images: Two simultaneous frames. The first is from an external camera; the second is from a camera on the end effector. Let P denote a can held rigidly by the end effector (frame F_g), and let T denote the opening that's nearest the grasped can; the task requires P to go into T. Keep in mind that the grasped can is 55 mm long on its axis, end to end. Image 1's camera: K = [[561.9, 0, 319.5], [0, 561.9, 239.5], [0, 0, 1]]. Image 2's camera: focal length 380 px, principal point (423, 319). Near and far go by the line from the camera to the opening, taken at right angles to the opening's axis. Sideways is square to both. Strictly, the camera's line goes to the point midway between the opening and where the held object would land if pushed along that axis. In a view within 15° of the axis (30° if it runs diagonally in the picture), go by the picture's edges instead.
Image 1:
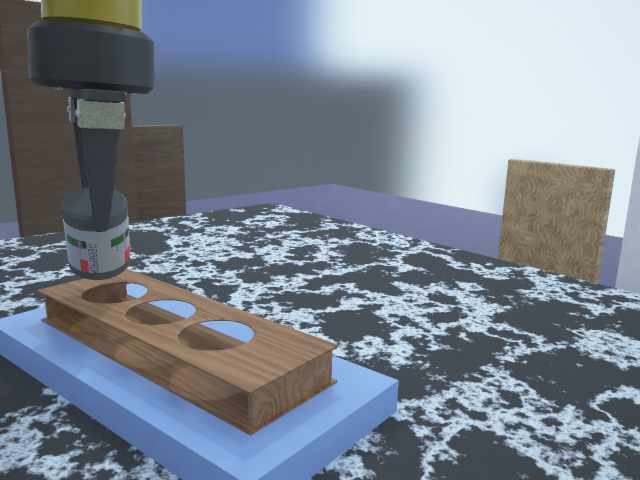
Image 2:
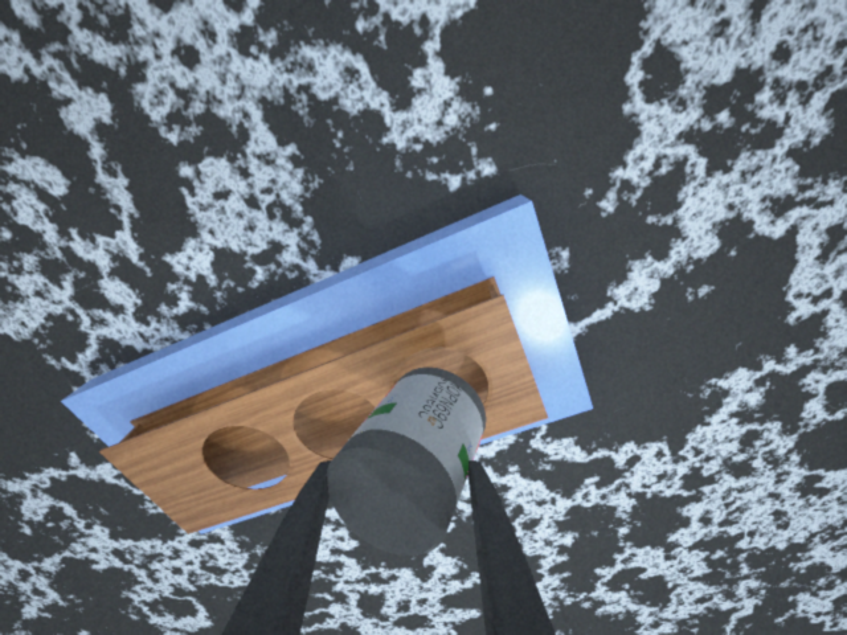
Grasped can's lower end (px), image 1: (100, 263)
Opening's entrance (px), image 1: (114, 291)
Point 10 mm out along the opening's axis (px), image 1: (113, 278)
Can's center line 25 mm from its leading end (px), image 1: (97, 236)
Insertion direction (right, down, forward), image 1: [-0.02, 0.97, 0.25]
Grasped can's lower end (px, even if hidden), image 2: (438, 408)
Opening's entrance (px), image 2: (440, 391)
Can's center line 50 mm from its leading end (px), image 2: (387, 496)
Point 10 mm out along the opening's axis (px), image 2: (441, 404)
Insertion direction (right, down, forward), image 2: [0.00, -0.44, 0.90]
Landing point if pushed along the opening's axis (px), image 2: (436, 376)
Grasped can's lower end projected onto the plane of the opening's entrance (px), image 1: (102, 293)

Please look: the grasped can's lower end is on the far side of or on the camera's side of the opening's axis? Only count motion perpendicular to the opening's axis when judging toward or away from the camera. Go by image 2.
Camera's side

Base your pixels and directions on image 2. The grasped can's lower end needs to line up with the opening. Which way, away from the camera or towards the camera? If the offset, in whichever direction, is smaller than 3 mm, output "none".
Away

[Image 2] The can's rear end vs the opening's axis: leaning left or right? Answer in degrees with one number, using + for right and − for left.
-21

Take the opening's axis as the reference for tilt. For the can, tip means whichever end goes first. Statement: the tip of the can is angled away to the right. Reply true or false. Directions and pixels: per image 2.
true

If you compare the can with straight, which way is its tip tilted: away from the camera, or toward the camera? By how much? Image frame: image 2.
Away from the camera, 4 degrees

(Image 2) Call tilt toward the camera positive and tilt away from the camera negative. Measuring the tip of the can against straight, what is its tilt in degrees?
-4°

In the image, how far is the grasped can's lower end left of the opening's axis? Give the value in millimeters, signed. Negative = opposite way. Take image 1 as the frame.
+8.6

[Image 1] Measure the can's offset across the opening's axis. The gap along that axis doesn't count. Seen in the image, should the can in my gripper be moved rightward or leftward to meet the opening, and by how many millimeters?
Rightward, 8.6 mm
